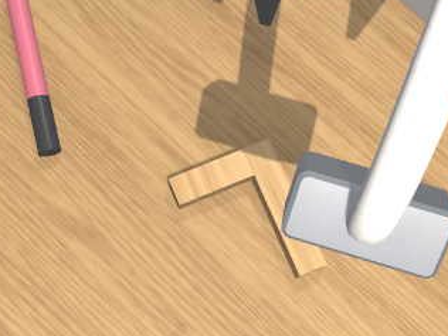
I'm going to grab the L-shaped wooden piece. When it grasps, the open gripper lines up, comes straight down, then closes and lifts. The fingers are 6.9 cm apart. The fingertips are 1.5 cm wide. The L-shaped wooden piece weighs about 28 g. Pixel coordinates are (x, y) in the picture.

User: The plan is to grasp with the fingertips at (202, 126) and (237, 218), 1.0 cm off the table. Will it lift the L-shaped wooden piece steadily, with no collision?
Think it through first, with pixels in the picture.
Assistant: Way in: clear.
The fingers overlap it by 0.6 cm from their tips.
Width at the pads: 1.9 cm
Once gripped, the pads press on it head-on.
Weight: about 28 g
Center of mass: (255, 197), 2.8 cm horizontally from the middle of where it's gripped
The pads can hold that.
Answer: Yes
